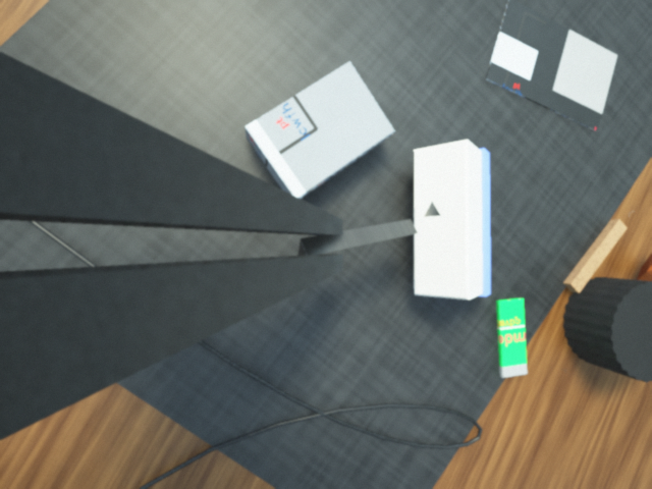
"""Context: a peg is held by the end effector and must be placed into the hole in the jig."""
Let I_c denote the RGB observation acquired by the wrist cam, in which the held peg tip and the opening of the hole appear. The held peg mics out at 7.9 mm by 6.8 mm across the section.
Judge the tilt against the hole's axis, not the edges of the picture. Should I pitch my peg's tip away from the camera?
Yes.
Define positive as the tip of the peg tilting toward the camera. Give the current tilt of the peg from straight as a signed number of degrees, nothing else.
17.8
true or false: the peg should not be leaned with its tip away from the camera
false
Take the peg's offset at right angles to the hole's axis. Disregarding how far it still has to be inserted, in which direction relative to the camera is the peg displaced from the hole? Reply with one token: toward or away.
away
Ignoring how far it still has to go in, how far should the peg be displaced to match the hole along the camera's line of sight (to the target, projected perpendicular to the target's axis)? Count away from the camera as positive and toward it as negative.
-3.3 mm
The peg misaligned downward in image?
Yes
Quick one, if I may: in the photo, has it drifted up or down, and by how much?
Down, 9.7 mm
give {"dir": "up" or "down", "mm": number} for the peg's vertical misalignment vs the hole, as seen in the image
{"dir": "down", "mm": 9.7}
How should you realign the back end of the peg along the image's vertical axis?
Tilt it up
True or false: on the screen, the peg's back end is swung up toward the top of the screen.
False
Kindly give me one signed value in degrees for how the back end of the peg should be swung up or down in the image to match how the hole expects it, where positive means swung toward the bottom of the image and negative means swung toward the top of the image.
-12.9°
